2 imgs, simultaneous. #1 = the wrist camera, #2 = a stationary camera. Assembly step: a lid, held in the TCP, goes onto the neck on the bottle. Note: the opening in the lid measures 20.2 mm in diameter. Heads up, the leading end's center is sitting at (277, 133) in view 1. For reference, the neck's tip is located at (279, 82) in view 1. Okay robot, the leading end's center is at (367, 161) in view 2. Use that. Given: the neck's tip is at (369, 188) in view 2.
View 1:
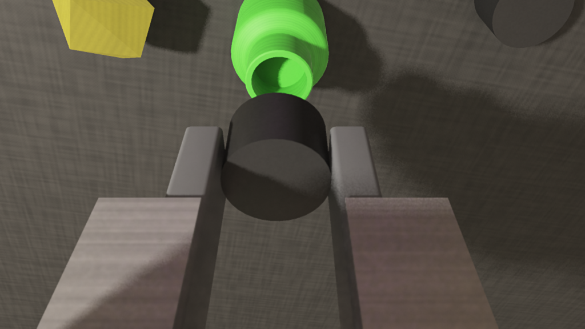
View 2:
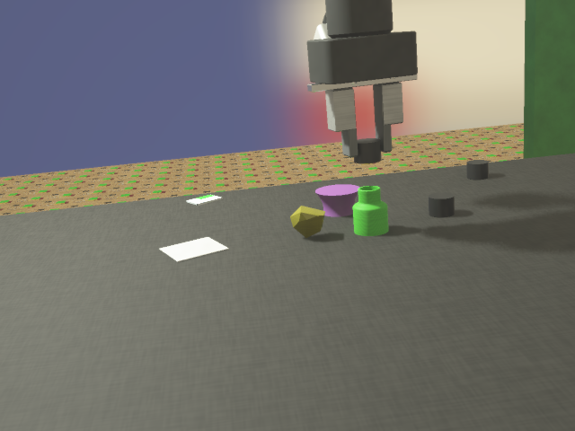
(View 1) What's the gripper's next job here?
It's lined up and straight, so push it straight on.
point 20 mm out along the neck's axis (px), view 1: (277, 123)
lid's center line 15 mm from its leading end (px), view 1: (276, 175)
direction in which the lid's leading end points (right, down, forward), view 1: [0.00, -0.65, 0.76]
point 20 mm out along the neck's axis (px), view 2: (367, 165)
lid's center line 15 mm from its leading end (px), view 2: (366, 143)
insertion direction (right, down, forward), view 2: [0.08, 0.96, 0.27]
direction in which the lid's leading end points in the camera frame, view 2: [0.08, 0.96, 0.27]
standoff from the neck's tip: 24 mm
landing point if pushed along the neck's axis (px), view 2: (369, 188)
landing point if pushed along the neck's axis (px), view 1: (279, 83)
